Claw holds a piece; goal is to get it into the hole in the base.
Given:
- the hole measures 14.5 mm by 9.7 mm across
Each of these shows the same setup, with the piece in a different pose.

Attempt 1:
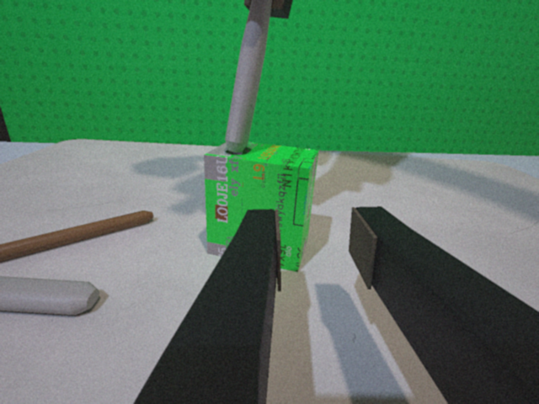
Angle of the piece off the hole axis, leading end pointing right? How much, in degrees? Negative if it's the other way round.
-9.7

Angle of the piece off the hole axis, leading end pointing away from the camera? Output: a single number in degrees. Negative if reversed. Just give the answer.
-8.7

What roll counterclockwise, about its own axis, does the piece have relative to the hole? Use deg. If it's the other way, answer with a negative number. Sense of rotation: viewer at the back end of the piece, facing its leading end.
+0.5
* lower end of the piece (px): (235, 150)

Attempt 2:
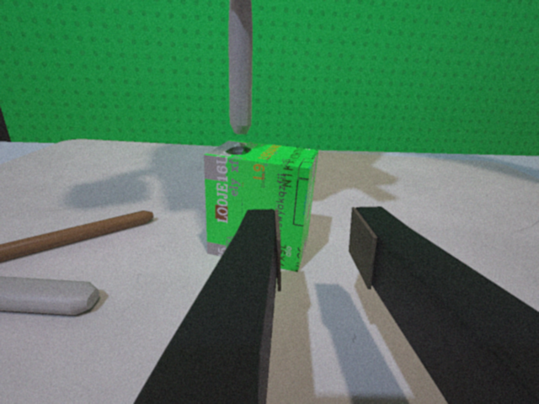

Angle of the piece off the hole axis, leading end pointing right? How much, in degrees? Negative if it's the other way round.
+0.9

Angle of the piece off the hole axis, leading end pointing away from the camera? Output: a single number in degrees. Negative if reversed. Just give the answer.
-1.8

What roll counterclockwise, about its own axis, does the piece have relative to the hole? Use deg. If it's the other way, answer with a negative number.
+35.8
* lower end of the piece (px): (240, 132)

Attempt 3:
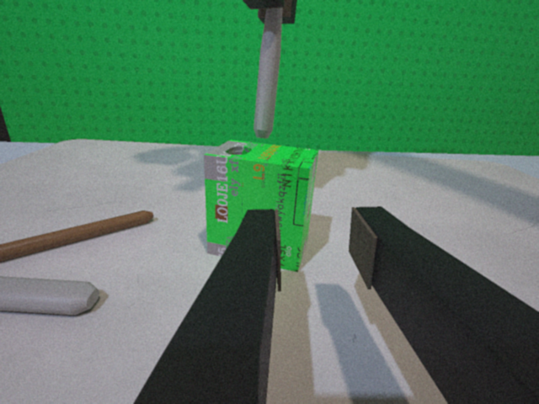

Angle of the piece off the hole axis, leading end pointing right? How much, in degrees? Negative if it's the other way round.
-3.2

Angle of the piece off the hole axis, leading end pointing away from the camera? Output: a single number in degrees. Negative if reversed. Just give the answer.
-8.5

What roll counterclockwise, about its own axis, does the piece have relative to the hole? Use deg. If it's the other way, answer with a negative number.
-3.7
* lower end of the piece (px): (262, 137)

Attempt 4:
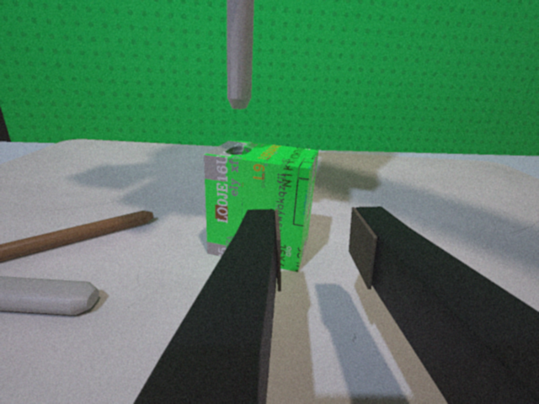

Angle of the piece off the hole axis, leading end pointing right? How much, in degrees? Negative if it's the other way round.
0.0

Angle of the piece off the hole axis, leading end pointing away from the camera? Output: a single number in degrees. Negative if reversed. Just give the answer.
0.0

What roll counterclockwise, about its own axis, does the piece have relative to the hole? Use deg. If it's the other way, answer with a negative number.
0.0
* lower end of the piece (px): (239, 107)

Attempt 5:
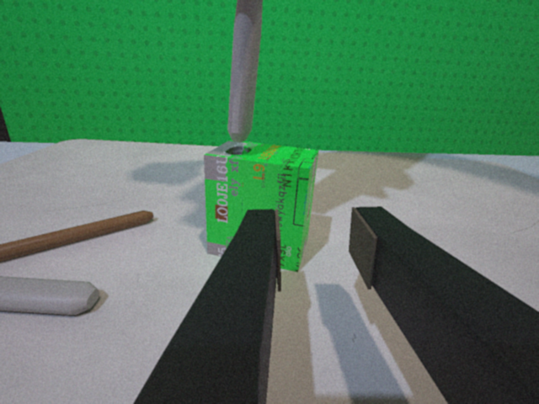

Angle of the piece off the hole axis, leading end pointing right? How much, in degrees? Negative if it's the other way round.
-3.7

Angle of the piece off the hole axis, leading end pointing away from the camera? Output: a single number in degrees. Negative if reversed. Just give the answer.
+2.6

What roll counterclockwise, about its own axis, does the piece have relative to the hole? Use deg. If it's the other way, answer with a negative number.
0.0
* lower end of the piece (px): (239, 139)

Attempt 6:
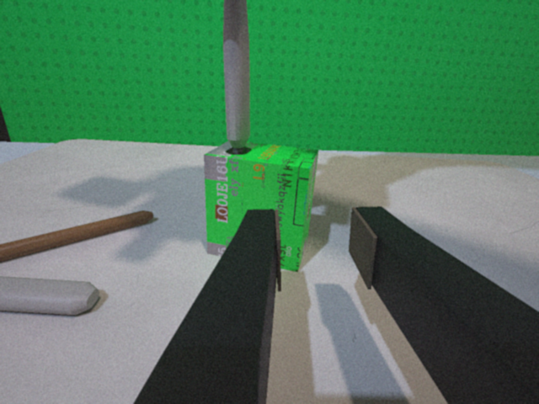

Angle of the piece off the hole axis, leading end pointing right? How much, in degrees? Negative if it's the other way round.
+2.1

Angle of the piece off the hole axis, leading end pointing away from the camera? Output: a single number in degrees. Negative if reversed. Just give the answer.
+2.2

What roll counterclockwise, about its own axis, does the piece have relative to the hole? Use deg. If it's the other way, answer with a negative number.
-2.3
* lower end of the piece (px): (238, 145)

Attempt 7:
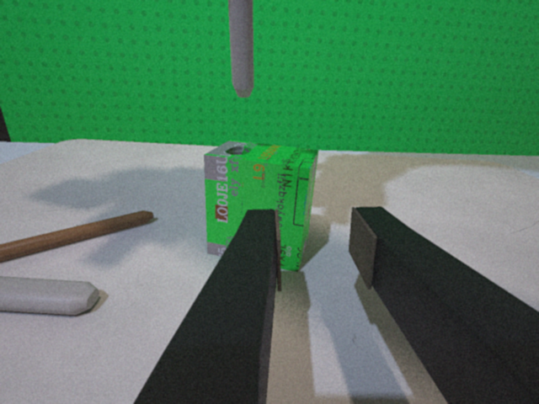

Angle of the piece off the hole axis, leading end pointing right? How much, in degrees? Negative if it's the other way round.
+3.0

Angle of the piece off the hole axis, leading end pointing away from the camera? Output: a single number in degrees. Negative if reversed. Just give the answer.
+10.9

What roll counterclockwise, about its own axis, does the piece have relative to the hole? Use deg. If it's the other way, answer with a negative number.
+28.0
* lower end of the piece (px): (243, 94)

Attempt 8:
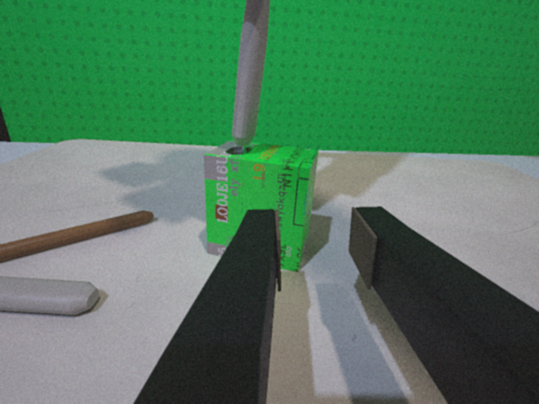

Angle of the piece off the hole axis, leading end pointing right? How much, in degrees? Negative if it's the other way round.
-5.0

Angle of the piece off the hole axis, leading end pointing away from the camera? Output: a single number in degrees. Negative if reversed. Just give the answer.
+2.5

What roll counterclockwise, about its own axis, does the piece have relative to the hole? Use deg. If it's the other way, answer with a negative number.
-2.1
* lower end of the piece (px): (242, 143)
